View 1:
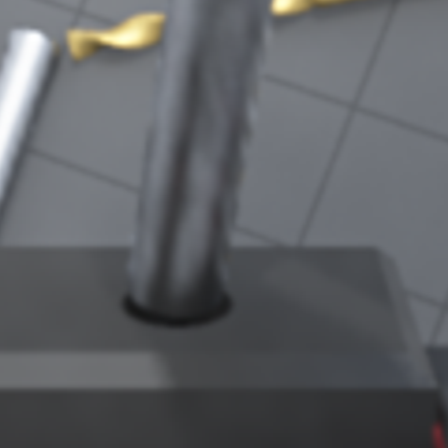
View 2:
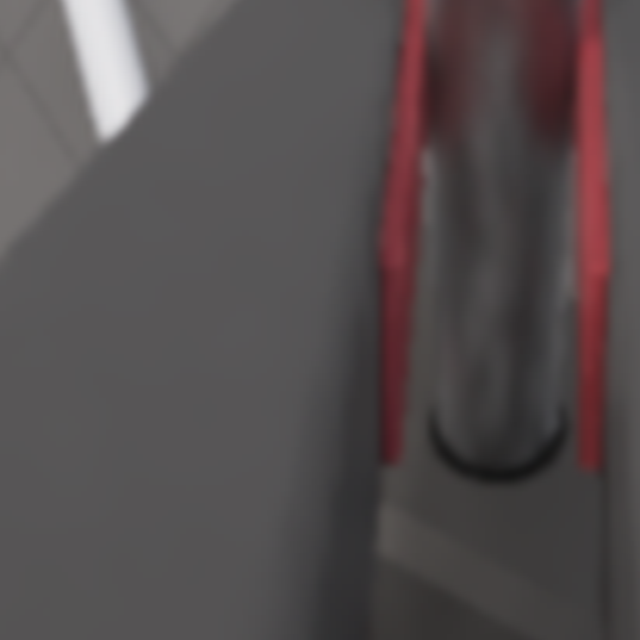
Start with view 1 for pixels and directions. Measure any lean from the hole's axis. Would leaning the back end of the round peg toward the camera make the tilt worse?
Yes

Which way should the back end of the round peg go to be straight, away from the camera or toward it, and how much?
Away from the camera, 13 degrees.

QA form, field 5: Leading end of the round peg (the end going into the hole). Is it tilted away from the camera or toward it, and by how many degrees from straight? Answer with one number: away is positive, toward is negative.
13°

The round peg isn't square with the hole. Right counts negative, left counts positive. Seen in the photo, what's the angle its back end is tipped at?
-7°

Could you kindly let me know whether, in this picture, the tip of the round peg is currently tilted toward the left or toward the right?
The tip is tilted toward the left.

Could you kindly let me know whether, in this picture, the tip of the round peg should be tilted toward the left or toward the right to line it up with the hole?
The tip should be tilted toward the right.
